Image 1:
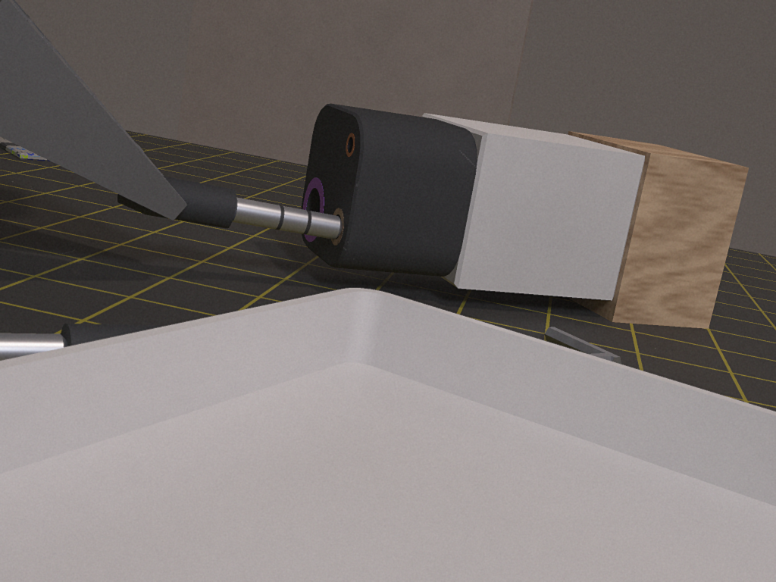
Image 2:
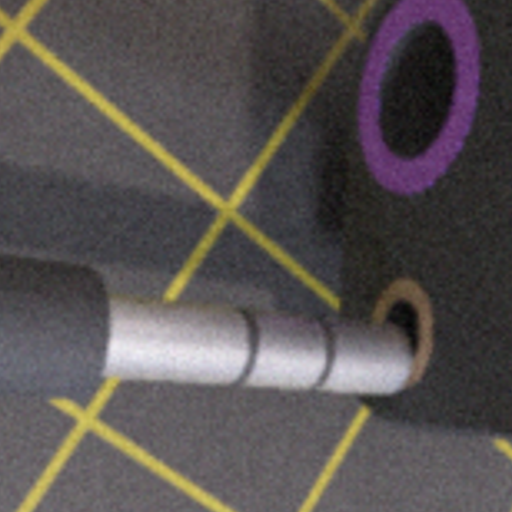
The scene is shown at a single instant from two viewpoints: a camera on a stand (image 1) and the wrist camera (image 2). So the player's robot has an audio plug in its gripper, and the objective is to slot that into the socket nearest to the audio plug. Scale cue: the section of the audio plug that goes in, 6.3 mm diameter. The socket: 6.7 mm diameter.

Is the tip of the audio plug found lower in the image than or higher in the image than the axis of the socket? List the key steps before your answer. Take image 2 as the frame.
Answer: Tip at [396, 359], socket at [400, 334]
Gap along the axis ≈ 0.3 mm
Pushed straight in, it lands at [399, 360]
Its miss has a component of 25.9 px down in the image
Scale that way ≈ 10.93 px/mm
Offset = 25.9 / 10.93 = 2.4 mm
=> lower
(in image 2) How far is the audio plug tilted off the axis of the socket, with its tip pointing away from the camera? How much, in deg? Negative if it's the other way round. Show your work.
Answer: If it were straight, the audio plug would be seen about 56° from end-on
It's seen about 52° from end-on
Its back end leans 56 - 52 = 4° closer to the camera, so its tip points farther from the camera
=> +4
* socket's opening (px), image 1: [337, 226]
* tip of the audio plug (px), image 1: [338, 228]
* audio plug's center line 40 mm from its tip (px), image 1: [191, 202]
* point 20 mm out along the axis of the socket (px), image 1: [265, 219]
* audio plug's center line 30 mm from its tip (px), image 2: [79, 332]
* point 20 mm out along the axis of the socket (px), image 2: [195, 315]
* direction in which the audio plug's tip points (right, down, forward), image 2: [0.71, 0.03, 0.70]
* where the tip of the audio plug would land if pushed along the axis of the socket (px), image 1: [340, 228]
